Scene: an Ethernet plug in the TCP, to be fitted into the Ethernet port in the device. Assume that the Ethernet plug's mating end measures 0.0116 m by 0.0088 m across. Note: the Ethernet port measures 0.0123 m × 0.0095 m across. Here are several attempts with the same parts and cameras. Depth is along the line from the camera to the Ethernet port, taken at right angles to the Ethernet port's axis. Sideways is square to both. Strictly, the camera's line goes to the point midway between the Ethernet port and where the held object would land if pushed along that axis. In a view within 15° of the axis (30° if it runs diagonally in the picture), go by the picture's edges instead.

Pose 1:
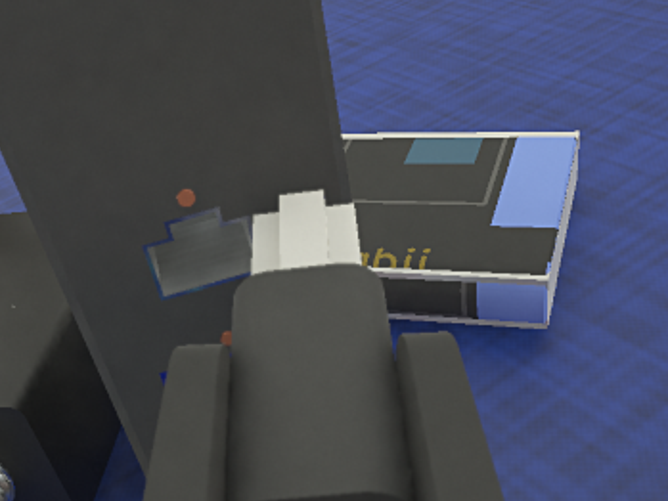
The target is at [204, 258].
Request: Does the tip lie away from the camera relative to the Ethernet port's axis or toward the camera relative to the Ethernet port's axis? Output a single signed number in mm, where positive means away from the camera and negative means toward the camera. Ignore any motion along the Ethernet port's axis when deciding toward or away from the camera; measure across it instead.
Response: -0.9
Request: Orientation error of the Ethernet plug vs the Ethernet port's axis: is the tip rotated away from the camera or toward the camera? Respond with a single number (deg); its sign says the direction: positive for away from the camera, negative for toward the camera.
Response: 0
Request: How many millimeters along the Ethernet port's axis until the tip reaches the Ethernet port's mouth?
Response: 4.0 mm

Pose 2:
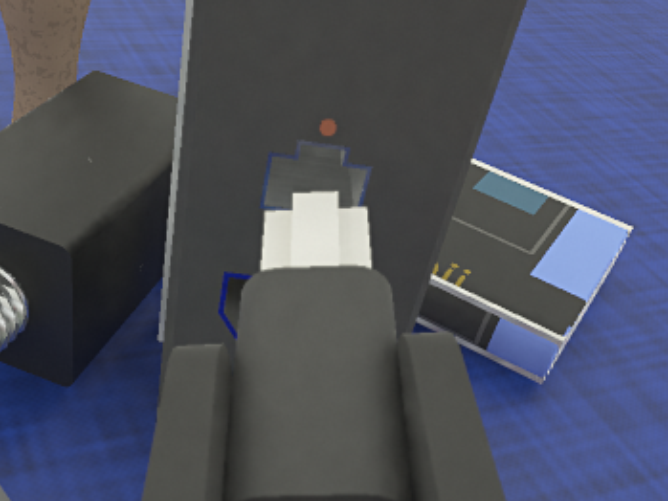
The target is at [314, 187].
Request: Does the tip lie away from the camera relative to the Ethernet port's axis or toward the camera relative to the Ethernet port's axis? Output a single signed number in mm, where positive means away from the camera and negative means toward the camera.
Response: -1.9
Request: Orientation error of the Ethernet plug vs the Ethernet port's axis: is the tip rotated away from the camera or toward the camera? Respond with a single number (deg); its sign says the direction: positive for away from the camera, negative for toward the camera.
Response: 0
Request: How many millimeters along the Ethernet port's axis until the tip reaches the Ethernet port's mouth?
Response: 13.0 mm

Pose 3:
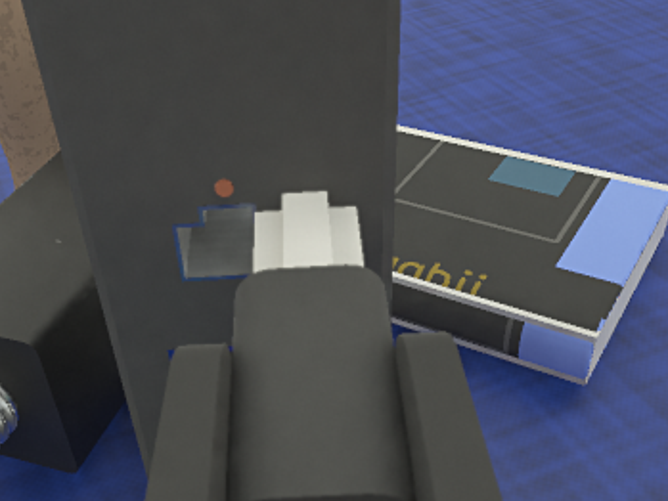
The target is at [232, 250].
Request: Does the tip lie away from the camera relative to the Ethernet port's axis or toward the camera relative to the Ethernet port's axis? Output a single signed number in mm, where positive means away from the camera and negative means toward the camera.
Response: -2.7
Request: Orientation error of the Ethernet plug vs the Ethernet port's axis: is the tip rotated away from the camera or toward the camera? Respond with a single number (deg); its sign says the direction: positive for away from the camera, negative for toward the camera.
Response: 0
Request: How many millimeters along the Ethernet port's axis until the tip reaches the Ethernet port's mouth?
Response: 0.2 mm

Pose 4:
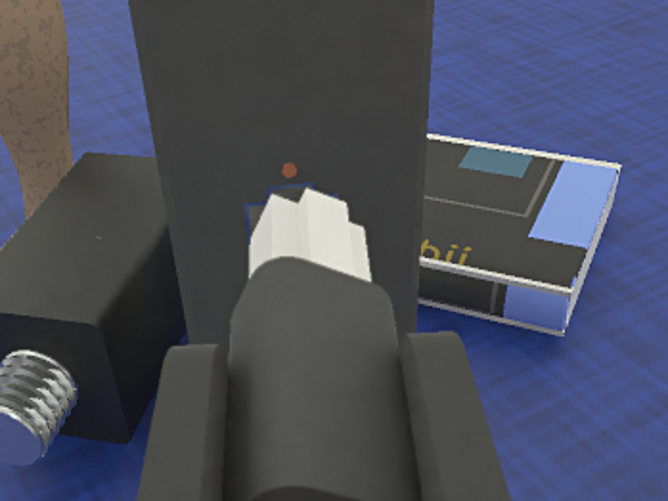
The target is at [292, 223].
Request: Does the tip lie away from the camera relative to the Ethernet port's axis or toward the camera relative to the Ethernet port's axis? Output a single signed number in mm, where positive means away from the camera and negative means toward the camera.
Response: -11.5
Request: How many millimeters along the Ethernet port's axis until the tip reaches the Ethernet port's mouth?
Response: 20.3 mm

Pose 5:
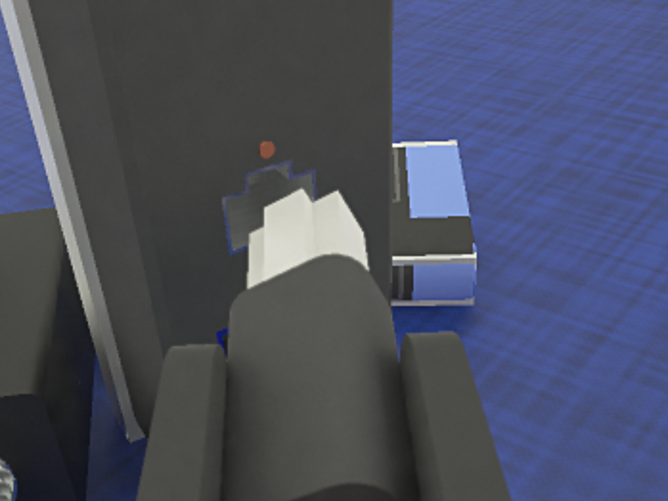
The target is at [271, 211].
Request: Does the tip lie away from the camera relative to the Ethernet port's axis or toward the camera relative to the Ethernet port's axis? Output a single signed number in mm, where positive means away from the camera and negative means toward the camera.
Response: -2.8
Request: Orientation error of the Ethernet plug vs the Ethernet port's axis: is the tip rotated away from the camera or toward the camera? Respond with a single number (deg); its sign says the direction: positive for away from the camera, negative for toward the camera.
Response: 15
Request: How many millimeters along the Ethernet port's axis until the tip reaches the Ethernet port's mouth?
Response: 11.3 mm

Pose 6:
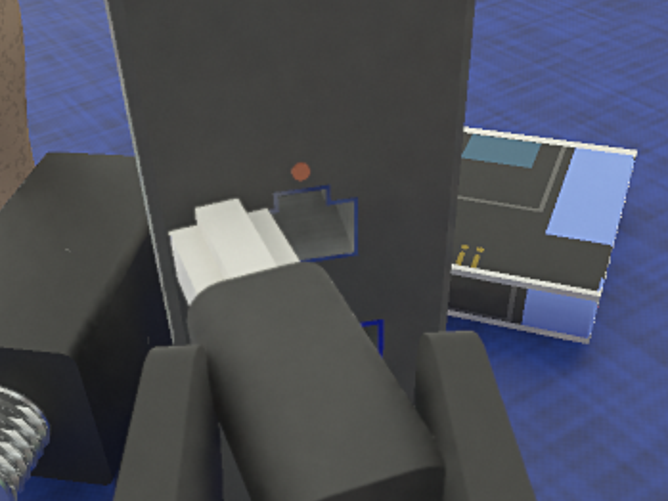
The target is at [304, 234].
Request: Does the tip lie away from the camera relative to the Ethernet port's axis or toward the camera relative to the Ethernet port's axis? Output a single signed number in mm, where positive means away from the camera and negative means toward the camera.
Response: -2.9
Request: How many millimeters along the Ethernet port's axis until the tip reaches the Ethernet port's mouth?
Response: 1.5 mm
